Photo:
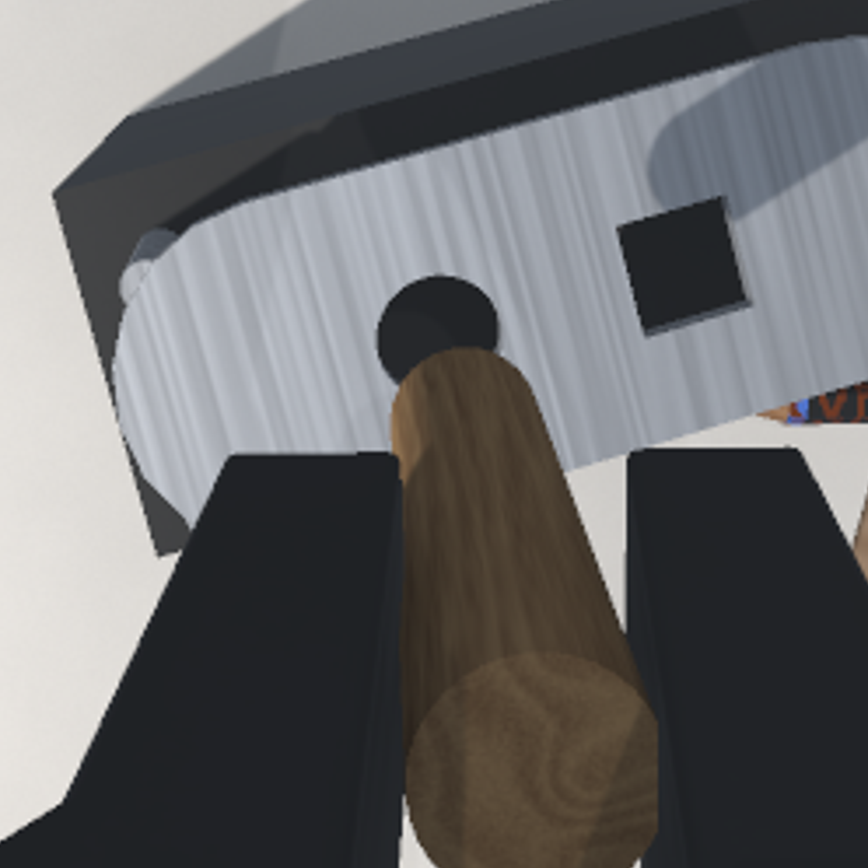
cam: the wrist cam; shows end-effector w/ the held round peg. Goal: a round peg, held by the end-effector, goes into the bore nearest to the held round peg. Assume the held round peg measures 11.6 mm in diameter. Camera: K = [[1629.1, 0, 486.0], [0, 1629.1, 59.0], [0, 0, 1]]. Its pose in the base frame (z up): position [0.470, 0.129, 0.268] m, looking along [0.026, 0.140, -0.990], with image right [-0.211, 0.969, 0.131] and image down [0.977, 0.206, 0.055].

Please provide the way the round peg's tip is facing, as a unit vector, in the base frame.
[-0.02, 0.06, -1.00]
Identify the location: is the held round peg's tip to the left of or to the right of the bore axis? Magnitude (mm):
1.0 mm left
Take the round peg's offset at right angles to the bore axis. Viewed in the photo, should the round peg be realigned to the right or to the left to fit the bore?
Right
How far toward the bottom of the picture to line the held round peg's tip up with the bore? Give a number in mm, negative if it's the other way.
0.1
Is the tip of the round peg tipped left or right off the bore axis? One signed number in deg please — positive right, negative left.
4
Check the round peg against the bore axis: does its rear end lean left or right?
Left
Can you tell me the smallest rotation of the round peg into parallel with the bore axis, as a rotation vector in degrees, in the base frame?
[-3, -1, 0]
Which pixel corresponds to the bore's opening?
x=439, y=338
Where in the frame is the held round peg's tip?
x=465, y=421
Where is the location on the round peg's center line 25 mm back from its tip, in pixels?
x=487, y=533
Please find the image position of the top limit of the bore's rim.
x=439, y=275
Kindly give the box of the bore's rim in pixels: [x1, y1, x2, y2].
[376, 275, 502, 401]
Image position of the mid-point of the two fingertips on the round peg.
x=515, y=600
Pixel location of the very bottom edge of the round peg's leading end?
x=465, y=494
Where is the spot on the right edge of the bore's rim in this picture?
x=502, y=336
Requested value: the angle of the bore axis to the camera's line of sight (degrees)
14
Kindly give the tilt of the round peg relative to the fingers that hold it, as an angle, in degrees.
12
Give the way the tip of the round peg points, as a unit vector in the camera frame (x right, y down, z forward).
[-0.07, -0.06, 1.00]
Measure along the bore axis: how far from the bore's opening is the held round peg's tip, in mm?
Can't tell exactly when looking along the axis: roughly 24 to 41 mm. A look from the side would help.
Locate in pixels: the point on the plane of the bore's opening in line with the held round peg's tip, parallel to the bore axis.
x=428, y=337
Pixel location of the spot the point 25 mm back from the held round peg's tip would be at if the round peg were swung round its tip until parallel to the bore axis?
x=512, y=530
